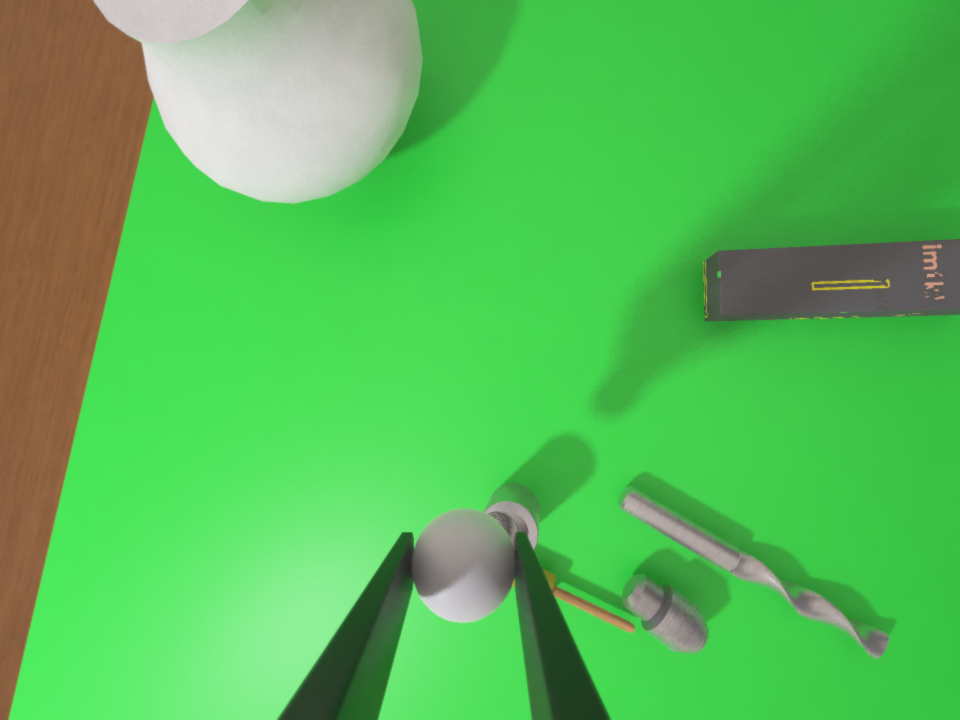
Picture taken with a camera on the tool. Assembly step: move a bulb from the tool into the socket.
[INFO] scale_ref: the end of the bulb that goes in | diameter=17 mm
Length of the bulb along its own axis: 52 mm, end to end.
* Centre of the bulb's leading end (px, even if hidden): (499, 533)
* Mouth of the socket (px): (507, 532)
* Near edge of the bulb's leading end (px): (505, 513)
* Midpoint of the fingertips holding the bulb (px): (464, 558)
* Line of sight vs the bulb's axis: 22°
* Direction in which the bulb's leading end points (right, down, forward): [0.33, 0.12, 0.94]
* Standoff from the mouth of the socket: 24 mm
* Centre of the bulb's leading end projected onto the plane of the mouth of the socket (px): (505, 513)
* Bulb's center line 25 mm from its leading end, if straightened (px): (491, 560)
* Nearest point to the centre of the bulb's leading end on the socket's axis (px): (501, 554)
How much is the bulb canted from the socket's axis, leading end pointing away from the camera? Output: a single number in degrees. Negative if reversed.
+1
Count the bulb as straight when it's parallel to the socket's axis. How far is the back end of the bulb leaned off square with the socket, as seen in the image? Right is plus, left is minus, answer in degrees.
-12°
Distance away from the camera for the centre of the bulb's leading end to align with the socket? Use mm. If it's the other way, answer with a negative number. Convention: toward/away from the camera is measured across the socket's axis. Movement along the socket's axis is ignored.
+7
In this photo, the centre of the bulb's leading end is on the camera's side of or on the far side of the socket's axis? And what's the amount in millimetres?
7 mm to the camera's side
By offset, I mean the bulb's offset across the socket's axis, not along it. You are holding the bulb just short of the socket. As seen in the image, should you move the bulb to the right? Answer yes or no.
Yes
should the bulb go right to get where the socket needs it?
yes
